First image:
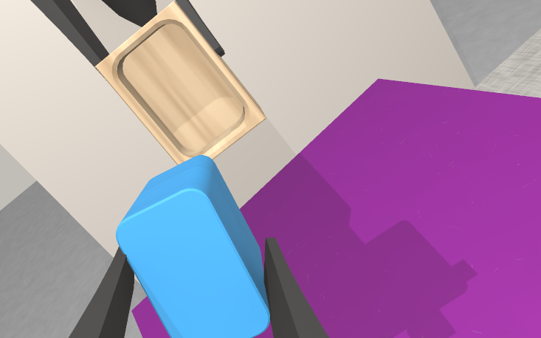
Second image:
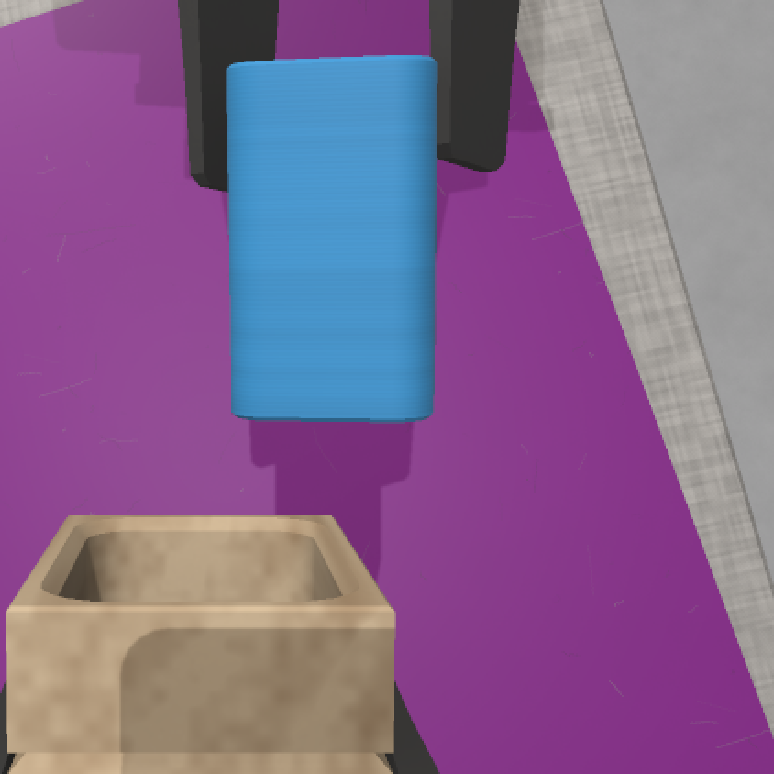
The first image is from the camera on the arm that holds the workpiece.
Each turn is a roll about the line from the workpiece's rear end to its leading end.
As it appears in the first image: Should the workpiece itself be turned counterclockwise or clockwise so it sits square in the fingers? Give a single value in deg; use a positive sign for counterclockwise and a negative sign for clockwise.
-28

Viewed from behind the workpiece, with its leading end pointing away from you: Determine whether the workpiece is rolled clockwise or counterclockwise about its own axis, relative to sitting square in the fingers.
counterclockwise
